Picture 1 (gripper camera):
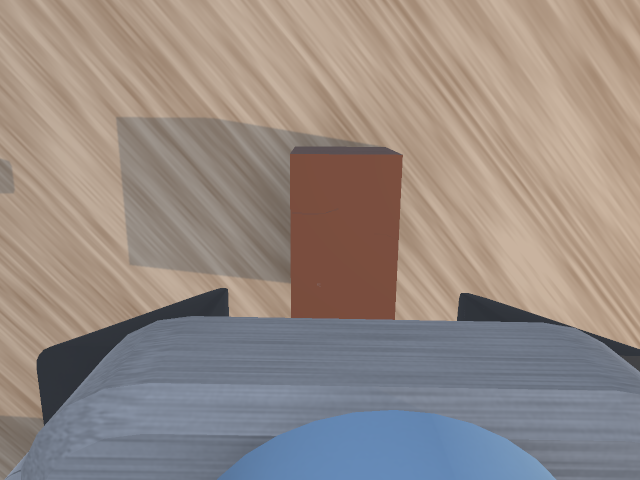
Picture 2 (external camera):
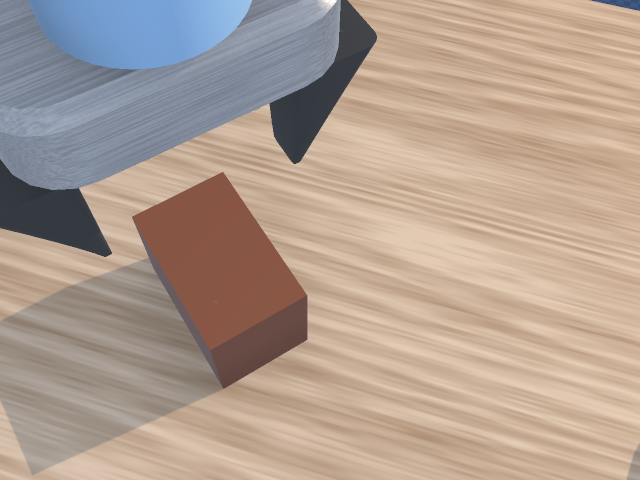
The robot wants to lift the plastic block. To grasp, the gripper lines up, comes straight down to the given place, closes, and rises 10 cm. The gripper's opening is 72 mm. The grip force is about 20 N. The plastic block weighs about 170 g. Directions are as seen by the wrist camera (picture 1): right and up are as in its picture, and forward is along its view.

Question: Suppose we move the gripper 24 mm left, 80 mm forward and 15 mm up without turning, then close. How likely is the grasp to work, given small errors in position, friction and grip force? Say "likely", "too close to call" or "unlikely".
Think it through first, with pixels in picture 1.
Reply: Open fingertips: [209, 255] and [360, 258]
Their height above the table: 33 mm
Way in: a finger hits the plastic block at [363, 282].
Answer: unlikely
